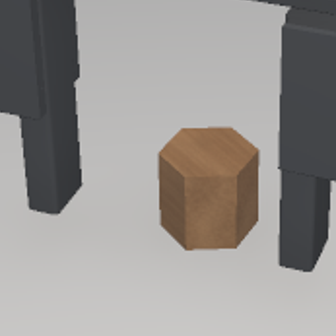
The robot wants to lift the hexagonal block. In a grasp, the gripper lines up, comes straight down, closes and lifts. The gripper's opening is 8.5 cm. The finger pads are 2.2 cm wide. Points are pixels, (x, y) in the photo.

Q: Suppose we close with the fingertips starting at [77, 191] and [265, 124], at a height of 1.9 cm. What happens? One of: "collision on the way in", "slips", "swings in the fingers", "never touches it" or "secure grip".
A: slips
